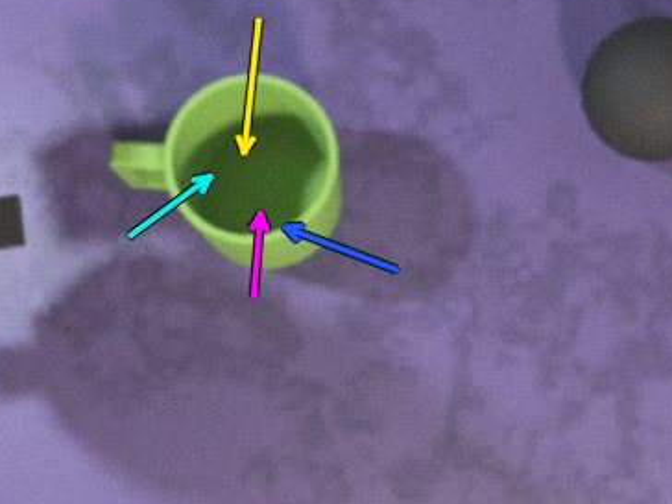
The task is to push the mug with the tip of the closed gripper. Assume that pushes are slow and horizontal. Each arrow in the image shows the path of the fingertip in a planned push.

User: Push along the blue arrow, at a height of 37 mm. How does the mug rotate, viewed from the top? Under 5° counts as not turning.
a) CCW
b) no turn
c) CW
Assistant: c
